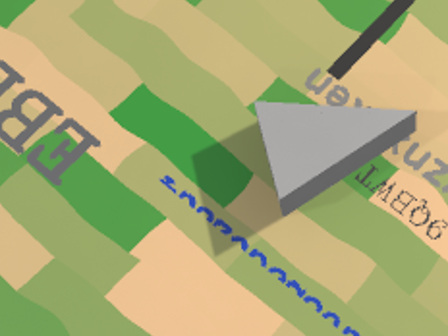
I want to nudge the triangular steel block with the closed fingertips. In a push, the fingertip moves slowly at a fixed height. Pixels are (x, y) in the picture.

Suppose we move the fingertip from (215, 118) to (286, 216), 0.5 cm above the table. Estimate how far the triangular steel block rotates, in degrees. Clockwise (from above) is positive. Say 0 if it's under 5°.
-15

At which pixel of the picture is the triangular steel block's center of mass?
(318, 146)

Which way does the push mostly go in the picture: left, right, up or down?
down
